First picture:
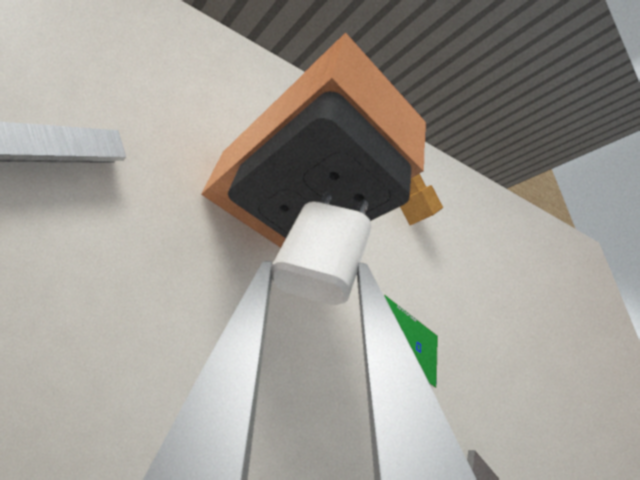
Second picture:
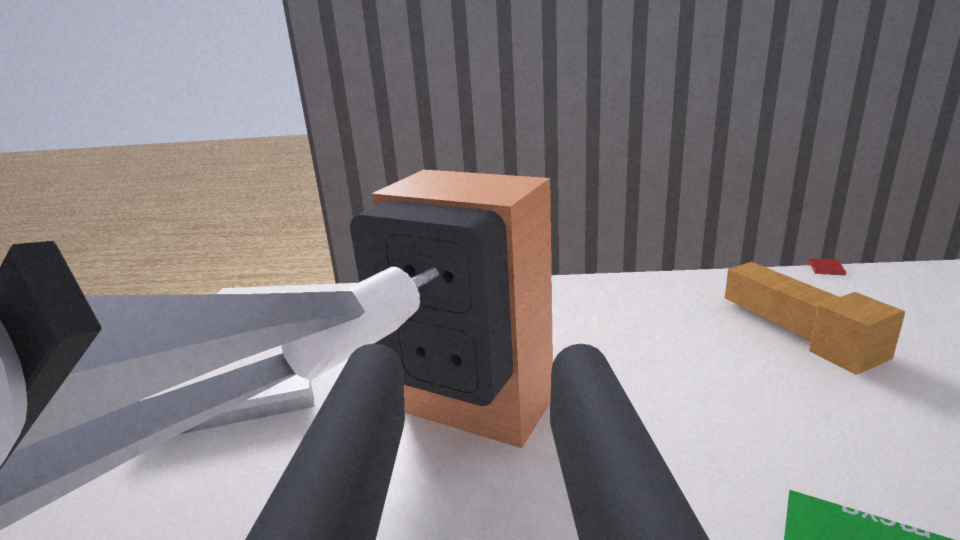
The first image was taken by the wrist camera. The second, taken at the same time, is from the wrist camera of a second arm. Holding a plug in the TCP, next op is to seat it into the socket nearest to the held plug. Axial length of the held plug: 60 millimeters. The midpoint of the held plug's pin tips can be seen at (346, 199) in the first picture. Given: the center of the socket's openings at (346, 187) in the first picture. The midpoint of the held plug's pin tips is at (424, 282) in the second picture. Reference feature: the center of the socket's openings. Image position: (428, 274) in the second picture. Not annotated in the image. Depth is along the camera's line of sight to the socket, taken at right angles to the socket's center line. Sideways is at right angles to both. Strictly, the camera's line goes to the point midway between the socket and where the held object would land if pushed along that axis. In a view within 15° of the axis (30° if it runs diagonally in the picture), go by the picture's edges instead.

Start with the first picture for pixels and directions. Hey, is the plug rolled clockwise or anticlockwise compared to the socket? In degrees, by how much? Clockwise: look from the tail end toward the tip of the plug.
43° anticlockwise

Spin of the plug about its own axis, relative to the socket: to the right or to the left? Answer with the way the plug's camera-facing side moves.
Left

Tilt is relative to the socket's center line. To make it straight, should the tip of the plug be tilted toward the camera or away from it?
The tip should be tilted 7° toward the camera.

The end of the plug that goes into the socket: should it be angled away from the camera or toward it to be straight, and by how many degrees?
Toward the camera, 7°

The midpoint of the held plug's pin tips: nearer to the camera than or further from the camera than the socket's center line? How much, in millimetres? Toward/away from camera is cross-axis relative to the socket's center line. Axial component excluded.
2.1 mm further

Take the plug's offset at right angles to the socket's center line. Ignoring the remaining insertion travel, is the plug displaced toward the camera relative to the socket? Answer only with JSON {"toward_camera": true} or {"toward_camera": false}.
{"toward_camera": false}

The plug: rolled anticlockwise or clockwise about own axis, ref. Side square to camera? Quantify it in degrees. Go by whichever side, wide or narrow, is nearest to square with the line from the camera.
13° anticlockwise

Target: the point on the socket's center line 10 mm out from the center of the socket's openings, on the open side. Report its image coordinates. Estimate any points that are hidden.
(343, 201)

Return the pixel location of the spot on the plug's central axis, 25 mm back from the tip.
(332, 231)

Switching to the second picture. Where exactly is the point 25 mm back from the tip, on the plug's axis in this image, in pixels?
(379, 307)

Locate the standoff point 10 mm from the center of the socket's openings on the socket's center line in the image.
(414, 283)

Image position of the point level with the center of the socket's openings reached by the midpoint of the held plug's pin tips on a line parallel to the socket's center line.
(432, 277)

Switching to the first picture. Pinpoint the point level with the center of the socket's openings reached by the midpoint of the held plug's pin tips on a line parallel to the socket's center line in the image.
(347, 190)
